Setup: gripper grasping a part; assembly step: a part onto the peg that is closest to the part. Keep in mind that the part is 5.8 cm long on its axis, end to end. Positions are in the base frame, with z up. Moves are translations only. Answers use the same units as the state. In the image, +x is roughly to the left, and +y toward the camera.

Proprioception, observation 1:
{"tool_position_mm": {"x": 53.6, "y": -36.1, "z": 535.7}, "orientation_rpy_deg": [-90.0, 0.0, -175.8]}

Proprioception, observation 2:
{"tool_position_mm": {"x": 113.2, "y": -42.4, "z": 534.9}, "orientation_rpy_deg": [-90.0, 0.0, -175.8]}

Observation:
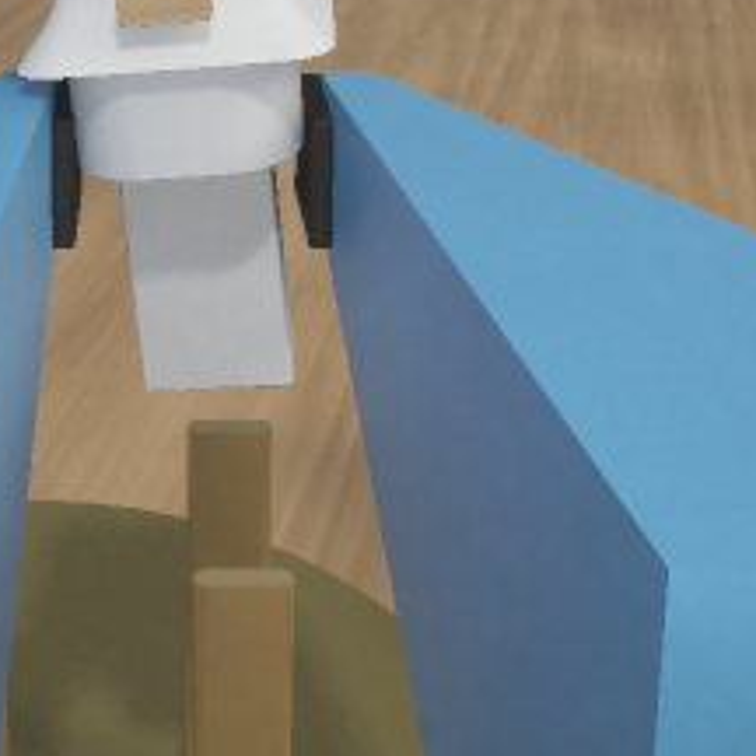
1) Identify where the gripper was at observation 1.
{"x": 53.6, "y": -36.1, "z": 535.7}
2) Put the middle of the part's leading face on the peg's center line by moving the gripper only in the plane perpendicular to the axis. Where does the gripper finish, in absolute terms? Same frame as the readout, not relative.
{"x": 110.7, "y": -40.7, "z": 534.9}
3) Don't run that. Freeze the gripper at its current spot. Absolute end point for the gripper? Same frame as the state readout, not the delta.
{"x": 113.2, "y": -42.4, "z": 534.9}
